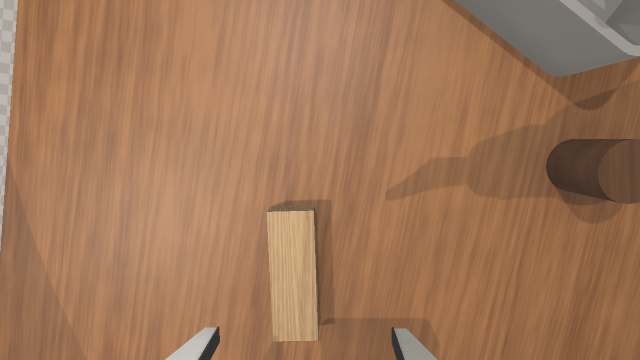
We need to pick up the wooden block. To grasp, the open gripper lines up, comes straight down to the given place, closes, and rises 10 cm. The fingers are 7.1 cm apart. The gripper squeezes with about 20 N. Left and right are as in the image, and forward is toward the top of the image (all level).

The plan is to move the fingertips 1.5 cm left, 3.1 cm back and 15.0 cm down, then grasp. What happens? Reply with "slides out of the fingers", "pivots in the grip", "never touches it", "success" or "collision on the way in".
success
